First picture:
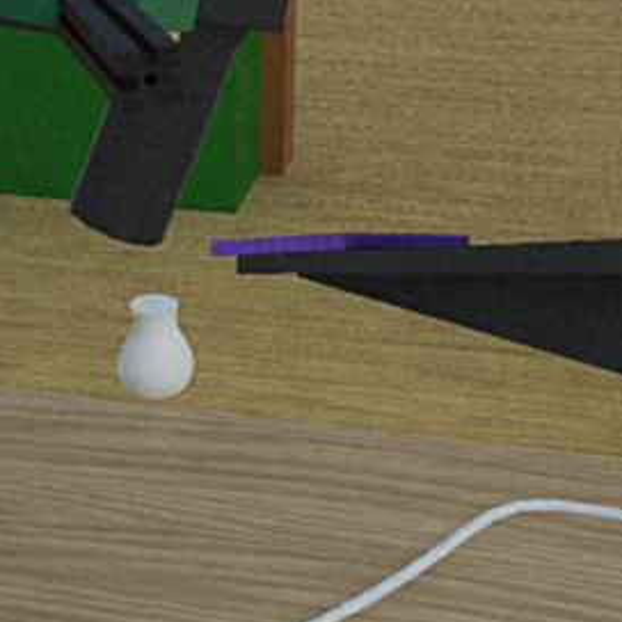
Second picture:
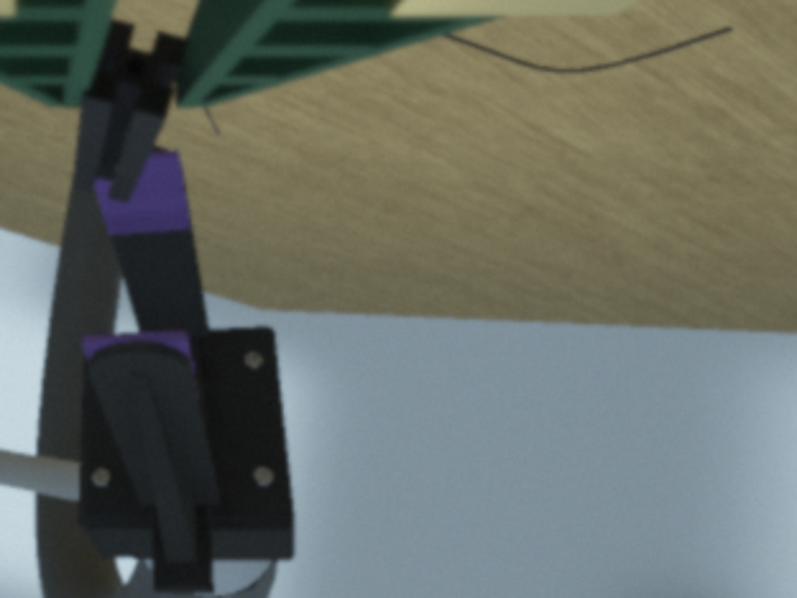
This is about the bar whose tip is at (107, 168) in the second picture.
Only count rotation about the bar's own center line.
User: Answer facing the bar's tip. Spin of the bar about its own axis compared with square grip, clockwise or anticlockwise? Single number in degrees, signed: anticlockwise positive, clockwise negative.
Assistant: 17
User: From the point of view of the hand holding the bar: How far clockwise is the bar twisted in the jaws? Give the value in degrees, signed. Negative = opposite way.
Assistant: 17
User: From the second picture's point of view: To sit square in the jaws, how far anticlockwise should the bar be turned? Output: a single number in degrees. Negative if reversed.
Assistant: 17
